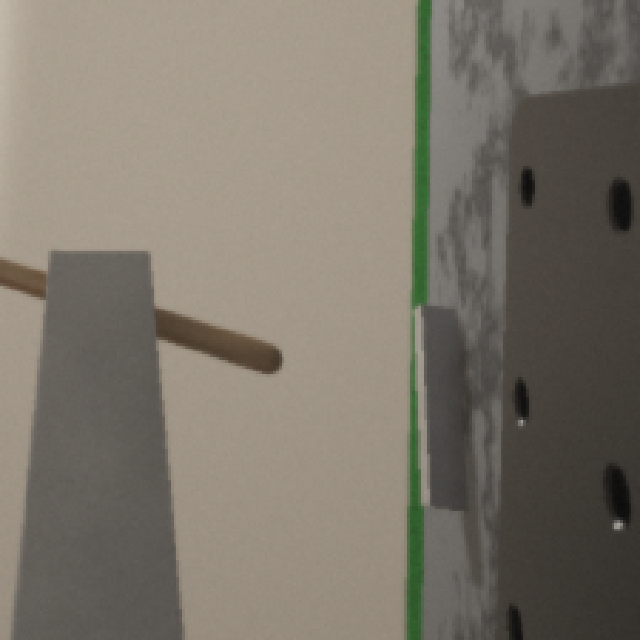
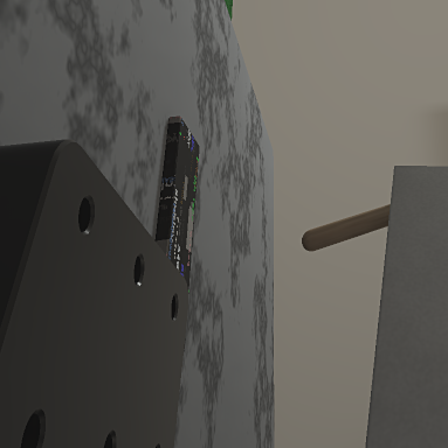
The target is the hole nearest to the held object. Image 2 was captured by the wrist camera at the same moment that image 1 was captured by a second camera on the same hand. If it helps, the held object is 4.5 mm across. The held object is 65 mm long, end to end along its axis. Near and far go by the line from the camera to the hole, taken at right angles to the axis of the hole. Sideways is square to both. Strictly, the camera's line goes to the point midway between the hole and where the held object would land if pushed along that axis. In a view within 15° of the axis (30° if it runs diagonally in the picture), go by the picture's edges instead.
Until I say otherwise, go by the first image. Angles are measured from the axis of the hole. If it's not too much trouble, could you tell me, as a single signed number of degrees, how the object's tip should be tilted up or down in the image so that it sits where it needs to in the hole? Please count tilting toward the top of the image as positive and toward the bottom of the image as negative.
+9°

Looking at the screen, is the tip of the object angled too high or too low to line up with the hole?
Too low

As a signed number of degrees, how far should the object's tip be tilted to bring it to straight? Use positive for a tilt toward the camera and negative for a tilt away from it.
-10°

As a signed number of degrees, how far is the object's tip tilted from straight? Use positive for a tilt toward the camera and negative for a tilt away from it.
+10°
